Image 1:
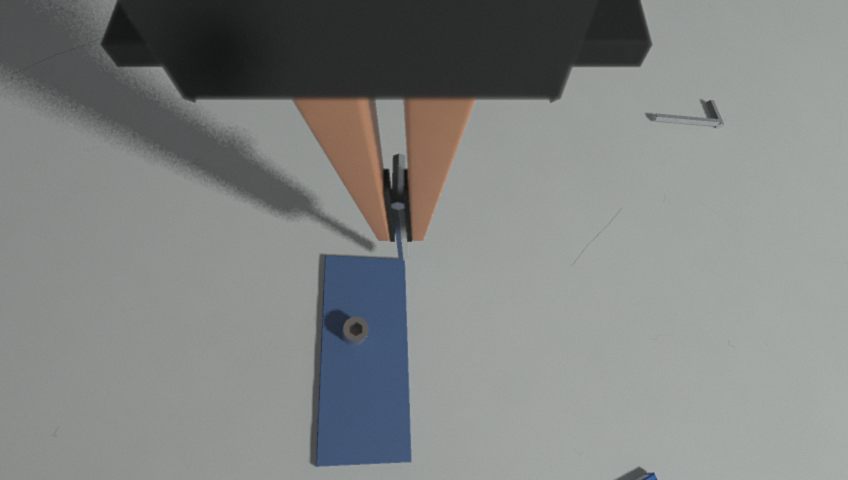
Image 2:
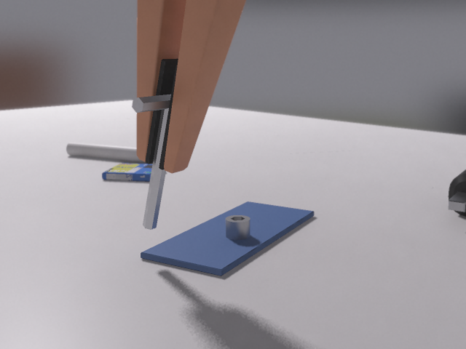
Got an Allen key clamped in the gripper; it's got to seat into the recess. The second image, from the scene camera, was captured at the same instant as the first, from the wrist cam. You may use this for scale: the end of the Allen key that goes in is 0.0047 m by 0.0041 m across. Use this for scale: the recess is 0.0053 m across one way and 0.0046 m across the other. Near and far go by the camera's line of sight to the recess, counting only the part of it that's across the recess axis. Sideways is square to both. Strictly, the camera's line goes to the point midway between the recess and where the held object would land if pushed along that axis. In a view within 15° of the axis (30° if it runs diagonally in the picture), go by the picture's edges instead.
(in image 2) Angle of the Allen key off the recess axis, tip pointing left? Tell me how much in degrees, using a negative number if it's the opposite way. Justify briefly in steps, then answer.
Tip at (149, 227)
20 mm back along its center line: (158, 172)
If it were straight, that would be at (147, 169)
The difference has a component of 11.9 px right
At about 3.07 px/mm, that's 11.9 / 3.07 = 3.9 mm
Its upper end leans asin(3.9 / 20) = 11° that way, so its tip points left
Final answer: 11

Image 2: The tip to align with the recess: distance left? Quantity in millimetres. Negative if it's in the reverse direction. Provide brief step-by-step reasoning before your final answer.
Tip at (149, 227), recess at (237, 218)
Gap along the axis ≈ 2.0 mm
Pushed straight in, it lands at (149, 232)
Its miss has a component of 88.5 px left
Scale that way ≈ 2.85 px/mm
Offset = 88.5 / 2.85 = 31.1 mm
Final answer: -31.1

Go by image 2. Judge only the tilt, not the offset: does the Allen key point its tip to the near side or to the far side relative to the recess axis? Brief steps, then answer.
If it were straight, the Allen key would be seen about 72° from end-on
It's seen about 65° from end-on
Its upper end leans 72 - 65 = 7° to the near side, so its tip points to the far side
Final answer: far side

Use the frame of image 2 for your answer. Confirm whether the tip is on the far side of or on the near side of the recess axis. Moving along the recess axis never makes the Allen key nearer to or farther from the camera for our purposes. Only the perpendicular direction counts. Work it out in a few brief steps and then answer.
Image 2: tip at (149, 227), recess at (237, 218)
Image 1: tip at (403, 255), recess at (356, 328)
Let g be the gap along the axis, d the offset away from image 2's camera, and s the offset to the right in image 2
s ≈ -31.0 mm
In image 2 it looks -2.8 mm out along the axis: 0.96 g + 0.29 d + 0.02 s = -2.8
In image 1 it looks 6.2 mm across the axis (right is positive): 0.82 d - 0.57 s = 6.2
Solving: g = 2.0 mm, d = -14.0 mm
Final answer: near side
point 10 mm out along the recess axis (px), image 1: (359, 321)
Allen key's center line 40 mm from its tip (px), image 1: (398, 205)
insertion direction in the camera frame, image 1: [-0.23, 0.42, 0.88]
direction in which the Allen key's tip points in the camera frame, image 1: [0.00, 0.42, 0.91]
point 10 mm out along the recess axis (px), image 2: (237, 192)
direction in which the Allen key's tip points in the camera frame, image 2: [-0.20, 0.93, 0.32]
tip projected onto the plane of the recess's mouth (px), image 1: (402, 257)

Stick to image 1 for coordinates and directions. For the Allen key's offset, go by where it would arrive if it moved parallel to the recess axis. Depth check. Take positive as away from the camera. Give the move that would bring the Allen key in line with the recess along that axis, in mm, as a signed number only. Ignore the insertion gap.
-33.7

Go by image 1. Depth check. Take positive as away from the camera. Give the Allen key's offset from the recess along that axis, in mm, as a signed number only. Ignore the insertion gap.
+33.7

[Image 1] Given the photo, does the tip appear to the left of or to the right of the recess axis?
right

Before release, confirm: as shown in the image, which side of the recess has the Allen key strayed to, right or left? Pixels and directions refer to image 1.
Right
